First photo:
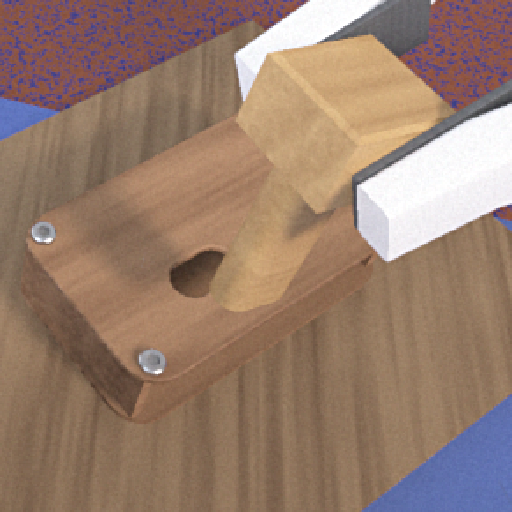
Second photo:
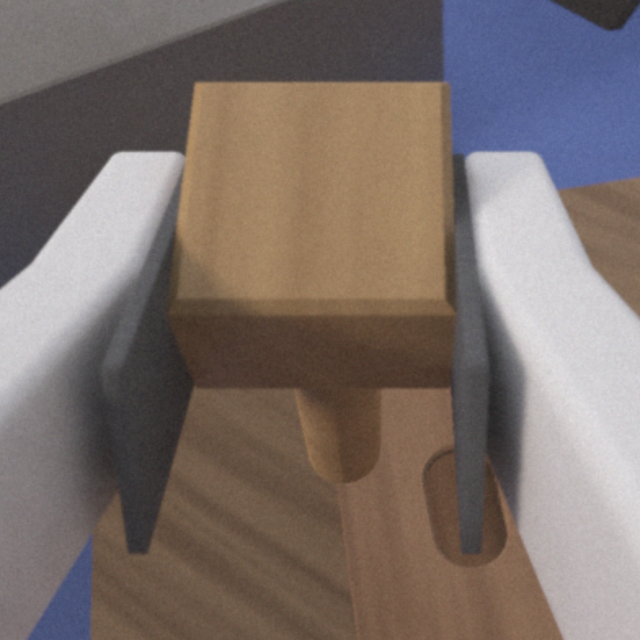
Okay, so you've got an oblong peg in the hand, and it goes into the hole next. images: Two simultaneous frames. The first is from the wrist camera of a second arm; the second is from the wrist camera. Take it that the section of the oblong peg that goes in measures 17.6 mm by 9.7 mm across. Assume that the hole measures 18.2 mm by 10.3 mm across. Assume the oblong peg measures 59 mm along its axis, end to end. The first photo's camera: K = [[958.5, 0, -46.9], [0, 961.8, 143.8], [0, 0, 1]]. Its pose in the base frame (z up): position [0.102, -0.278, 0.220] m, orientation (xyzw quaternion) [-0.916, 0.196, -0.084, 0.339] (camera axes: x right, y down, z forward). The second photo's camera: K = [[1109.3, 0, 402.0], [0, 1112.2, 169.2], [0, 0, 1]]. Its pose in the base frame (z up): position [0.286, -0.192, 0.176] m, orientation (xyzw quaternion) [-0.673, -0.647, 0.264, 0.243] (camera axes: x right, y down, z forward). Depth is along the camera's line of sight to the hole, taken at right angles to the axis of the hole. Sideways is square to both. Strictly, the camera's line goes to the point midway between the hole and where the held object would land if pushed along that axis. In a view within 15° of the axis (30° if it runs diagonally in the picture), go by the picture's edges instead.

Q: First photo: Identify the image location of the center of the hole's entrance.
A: x=203, y=270

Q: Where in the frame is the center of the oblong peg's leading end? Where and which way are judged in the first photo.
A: x=245, y=290

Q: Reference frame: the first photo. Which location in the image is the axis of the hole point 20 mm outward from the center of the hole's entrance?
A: x=222, y=221

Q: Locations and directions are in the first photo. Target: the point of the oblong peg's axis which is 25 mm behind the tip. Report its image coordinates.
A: x=290, y=213

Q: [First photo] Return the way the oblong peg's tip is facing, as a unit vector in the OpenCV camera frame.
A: [-0.15, 0.72, 0.68]

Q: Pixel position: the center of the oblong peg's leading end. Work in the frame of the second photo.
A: x=345, y=419

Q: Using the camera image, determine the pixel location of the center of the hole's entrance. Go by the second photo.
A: x=465, y=504

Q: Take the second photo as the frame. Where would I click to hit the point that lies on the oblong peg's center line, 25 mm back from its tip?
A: x=335, y=342

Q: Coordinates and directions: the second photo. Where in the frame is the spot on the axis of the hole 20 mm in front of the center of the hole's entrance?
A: x=466, y=435

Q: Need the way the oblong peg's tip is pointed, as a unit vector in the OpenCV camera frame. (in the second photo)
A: [0.00, 0.54, 0.84]

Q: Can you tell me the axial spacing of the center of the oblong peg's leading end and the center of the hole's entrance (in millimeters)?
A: 17.5

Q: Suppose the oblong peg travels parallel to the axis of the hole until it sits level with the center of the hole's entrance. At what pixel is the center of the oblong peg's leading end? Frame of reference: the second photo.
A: x=354, y=479

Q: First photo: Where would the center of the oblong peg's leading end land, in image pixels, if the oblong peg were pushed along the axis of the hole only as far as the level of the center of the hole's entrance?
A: x=226, y=331

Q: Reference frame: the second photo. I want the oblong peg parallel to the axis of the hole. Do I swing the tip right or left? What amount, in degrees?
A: 2° right

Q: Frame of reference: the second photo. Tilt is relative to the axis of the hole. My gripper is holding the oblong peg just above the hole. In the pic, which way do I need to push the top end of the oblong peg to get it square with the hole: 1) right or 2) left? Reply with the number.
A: 2

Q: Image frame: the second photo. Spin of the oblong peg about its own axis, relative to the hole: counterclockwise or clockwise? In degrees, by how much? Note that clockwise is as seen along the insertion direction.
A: 10° clockwise

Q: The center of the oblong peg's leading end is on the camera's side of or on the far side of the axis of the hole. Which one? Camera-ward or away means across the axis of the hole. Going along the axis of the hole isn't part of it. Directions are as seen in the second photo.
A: far side

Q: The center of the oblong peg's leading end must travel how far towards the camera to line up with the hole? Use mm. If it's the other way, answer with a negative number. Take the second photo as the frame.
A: +5.2

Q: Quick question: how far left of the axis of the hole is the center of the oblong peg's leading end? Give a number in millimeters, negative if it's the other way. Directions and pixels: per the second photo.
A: +15.8

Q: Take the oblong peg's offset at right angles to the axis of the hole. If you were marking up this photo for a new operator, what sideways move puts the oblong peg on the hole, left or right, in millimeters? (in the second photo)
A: Right, 15.8 mm

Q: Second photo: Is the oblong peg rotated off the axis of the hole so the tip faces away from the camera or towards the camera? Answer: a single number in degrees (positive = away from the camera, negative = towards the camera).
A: +9
